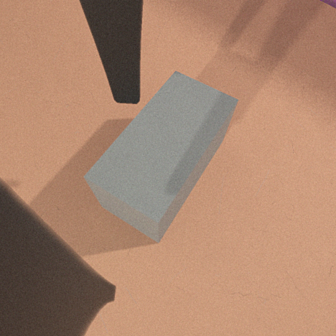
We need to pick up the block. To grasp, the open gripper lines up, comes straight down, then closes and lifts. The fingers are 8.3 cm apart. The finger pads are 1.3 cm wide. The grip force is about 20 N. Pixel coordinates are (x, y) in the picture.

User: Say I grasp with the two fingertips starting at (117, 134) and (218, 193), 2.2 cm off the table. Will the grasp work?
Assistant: Yes
